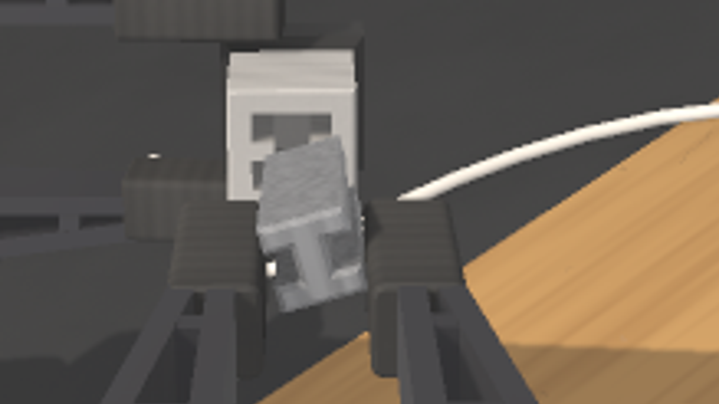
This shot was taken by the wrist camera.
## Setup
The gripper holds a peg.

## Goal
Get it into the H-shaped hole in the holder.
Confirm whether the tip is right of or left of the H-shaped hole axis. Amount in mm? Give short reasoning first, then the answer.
Tip at (312, 180), H-shaped hole at (291, 151)
Gap along the axis ≈ 10.4 mm
Pushed straight in, it lands at (312, 146)
Its miss has a component of 20.7 px right
Scale that way ≈ 8.6 px/mm
Offset = 20.7 / 8.6 = 2.4 mm
=> right, 2.4 mm
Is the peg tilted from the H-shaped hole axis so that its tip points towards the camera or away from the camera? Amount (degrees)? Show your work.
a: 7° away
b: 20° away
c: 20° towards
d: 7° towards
Tip at (312, 180)
30 mm back along its center line: (312, 260)
If it were straight, that would be at (314, 299)
The difference has a component of 37.1 px towards the camera
At about 9.83 px/mm, that's 37.1 / 9.83 = 3.8 mm
Its tail end leans asin(3.8 / 30) = 7° that way, so its tip points away from the camera
=> a
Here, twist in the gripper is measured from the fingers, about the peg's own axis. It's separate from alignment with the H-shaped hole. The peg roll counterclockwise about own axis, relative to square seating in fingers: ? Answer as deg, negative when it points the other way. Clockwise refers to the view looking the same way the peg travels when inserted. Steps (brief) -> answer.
Across its tip, its midline runs from (281, 189) to (344, 171)
Square in the fingers, that would run from (279, 180) to (346, 179)
So it's rolled about 16° counterclockwise
=> 16
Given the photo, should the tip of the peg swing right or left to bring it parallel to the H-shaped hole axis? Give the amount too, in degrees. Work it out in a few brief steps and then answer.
Tip at (312, 180)
30 mm back along its center line: (312, 260)
If it were straight, that would be at (314, 299)
The difference has a component of 1.9 px left
At about 10.69 px/mm, that's 1.9 / 10.69 = 0.2 mm
Its tail end leans asin(0.2 / 30) = 0° that way
=> 0°
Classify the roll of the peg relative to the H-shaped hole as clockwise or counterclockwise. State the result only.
counterclockwise
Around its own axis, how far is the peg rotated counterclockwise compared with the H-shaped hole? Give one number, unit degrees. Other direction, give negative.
16
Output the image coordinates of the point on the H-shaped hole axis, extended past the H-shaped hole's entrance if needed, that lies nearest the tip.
(291, 185)
